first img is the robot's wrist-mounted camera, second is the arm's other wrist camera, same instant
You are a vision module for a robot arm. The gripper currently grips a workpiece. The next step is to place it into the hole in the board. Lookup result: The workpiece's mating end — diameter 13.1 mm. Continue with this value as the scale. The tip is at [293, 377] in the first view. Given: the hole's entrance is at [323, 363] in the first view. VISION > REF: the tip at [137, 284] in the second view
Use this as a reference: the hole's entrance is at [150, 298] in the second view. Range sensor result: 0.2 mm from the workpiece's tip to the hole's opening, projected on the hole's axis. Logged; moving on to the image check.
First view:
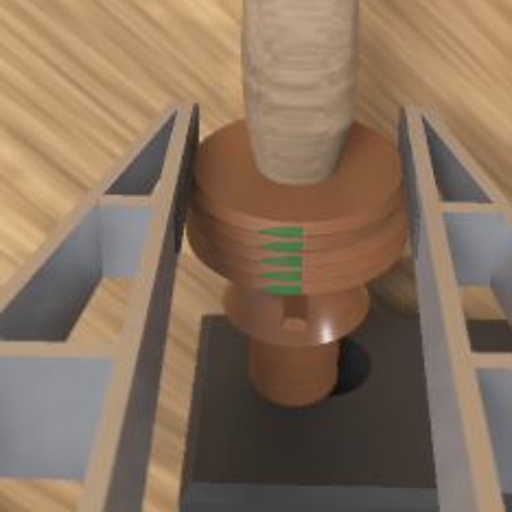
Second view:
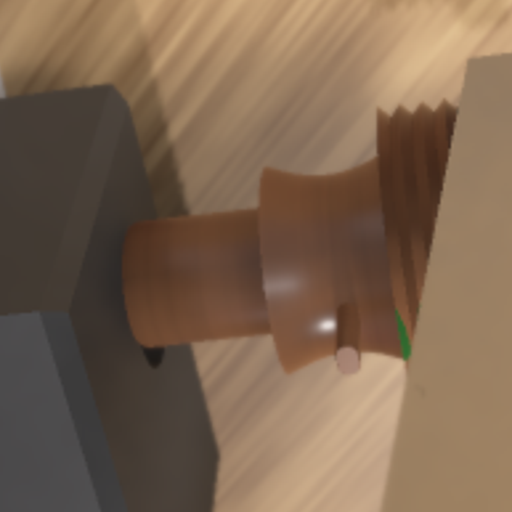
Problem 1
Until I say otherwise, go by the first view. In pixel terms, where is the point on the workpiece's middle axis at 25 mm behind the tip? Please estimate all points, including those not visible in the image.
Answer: [296, 243]
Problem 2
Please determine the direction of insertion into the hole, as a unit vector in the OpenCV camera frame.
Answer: [0.00, 0.86, 0.51]
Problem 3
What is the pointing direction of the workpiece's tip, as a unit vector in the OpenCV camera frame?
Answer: [0.00, 0.86, 0.51]
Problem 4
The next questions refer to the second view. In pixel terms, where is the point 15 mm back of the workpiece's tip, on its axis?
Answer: [275, 269]
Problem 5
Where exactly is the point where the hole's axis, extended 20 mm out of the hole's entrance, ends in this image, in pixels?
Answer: [328, 278]
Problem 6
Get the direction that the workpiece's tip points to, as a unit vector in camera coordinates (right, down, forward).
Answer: [-0.98, 0.14, 0.14]
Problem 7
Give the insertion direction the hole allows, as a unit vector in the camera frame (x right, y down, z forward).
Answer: [-0.98, 0.15, 0.14]
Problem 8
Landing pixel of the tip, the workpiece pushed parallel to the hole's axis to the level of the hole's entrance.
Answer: [136, 284]
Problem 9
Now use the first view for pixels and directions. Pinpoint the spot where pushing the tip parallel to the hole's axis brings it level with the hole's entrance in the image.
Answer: [293, 378]
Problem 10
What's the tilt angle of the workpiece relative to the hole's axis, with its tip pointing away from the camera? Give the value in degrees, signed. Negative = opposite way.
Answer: 0
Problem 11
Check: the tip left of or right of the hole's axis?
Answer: left
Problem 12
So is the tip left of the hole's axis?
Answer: yes
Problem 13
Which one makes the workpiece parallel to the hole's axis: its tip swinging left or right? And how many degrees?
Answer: 0 deg
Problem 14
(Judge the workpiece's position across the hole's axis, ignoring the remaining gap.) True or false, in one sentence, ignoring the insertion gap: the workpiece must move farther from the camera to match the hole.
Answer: True, it must move farther from the camera.
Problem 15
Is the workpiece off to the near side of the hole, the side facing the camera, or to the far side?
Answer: near
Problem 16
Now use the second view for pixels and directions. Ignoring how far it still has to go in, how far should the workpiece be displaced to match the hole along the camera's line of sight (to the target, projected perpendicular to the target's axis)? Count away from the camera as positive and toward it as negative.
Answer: +6 mm
